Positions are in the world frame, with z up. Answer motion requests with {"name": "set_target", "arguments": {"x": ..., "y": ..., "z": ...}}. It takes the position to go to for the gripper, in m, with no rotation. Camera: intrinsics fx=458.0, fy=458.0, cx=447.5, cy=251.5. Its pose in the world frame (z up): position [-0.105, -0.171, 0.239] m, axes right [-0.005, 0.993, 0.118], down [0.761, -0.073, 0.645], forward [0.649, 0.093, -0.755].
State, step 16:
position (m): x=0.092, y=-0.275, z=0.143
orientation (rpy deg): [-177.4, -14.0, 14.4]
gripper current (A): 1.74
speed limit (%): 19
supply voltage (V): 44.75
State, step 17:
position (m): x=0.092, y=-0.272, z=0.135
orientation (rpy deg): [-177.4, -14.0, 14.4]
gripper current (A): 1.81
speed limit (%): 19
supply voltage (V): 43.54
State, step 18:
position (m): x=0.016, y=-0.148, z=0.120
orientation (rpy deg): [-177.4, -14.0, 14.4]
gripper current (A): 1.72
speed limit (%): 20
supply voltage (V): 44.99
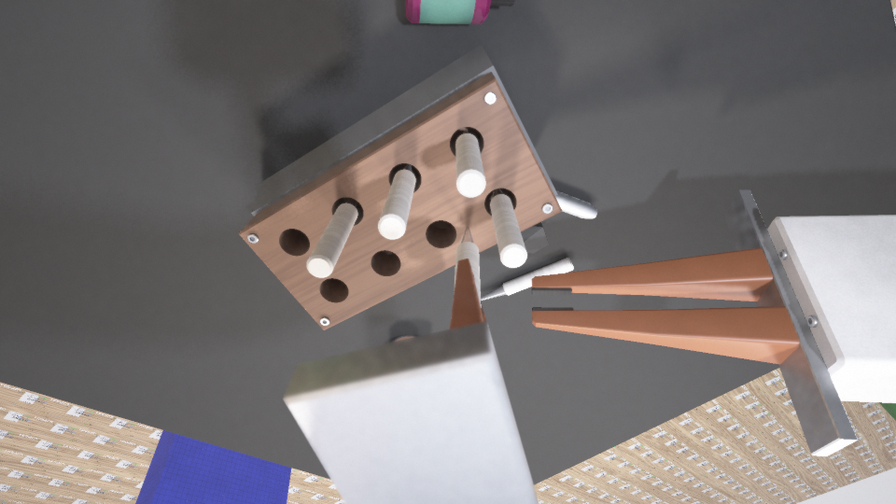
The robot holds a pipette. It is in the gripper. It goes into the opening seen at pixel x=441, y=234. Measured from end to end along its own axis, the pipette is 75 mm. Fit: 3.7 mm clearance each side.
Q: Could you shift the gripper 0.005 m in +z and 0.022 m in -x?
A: {"name": "set_target", "arguments": {"x": -0.006, "y": -0.148, "z": 0.125}}
